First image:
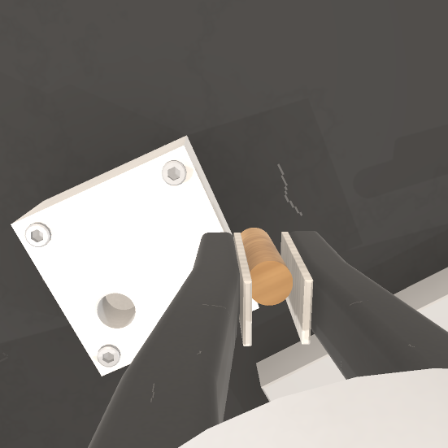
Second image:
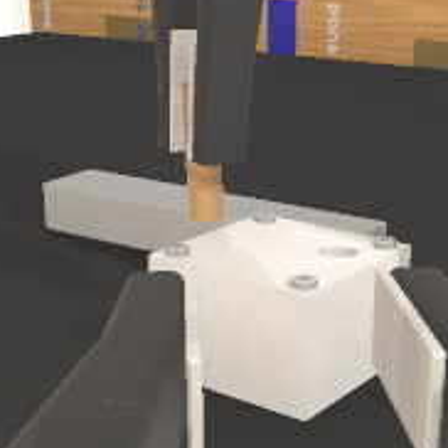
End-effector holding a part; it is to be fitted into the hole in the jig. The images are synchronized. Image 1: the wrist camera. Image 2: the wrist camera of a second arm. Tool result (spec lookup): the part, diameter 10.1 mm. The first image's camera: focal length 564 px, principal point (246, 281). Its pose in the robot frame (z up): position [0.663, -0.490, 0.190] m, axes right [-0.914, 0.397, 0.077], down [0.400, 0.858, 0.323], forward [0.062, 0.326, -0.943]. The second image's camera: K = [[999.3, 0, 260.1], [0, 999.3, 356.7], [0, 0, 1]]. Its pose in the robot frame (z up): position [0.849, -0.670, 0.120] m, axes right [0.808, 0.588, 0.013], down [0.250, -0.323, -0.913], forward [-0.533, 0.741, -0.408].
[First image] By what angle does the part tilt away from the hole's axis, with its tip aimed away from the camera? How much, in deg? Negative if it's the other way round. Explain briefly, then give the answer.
Tip at (253, 245)
30 mm back along its center line: (265, 272)
If it were straight, that would be at (265, 279)
The difference has a component of 6.2 px toward the camera
At about 4.1 px/mm, that's 6.2 / 4.1 = 1.5 mm
Its tail end leans asin(1.5 / 30) = 3° that way, so its tip points away from the camera
Final answer: 3
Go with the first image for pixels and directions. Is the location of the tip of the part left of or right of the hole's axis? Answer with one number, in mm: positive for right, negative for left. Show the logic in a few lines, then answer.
Tip at (253, 245), hole at (116, 311)
Gap along the axis ≈ 2.0 mm
Pushed straight in, it lands at (253, 243)
Its miss has a component of 130.5 px right
Scale that way ≈ 3.47 px/mm
Offset = 130.5 / 3.47 = 37.6 mm
Final answer: 37.6
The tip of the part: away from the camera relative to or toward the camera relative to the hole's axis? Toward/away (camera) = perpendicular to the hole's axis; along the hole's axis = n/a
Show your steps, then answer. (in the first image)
The first image: tip at (253, 245), hole at (116, 311)
The second image: tip at (206, 216), hole at (338, 250)
Let g be the gap along the axis, d the offset away from the first image's camera, and s the offset to the right in the first image
s ≈ 37.6 mm
In the first image it looks -30.4 mm out along the axis: 0.4 g + 0.88 d - 0.26 s = -30.4
In the second image it looks 8.5 mm out along the axis: 0.95 g + 0.15 d + 0.27 s = 8.5
Solving: g = 2.1 mm, d = -24.4 mm
Final answer: Toward
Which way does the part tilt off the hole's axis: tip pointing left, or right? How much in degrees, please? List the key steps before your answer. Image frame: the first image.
Tip at (253, 245)
30 mm back along its center line: (265, 272)
If it were straight, that would be at (265, 279)
The difference has a component of 0.7 px left
At about 4.26 px/mm, that's 0.7 / 4.26 = 0.2 mm
Its tail end leans asin(0.2 / 30) = 0° that way
Final answer: 0°
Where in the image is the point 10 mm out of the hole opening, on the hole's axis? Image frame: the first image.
(110, 325)
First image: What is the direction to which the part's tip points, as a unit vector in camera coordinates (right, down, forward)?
[-0.08, -0.27, 0.96]
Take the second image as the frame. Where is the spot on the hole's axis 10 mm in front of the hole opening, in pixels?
(339, 215)
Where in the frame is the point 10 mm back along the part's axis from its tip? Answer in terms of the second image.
(204, 183)
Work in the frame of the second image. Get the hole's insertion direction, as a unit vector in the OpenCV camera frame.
[-0.01, 0.91, 0.41]
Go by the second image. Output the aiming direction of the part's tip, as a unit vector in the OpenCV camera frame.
[0.03, 0.90, 0.43]
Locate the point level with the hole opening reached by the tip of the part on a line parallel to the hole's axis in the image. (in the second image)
(206, 223)
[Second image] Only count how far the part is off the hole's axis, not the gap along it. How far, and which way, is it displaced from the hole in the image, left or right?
37.8 mm left
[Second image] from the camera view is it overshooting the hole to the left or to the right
to the left
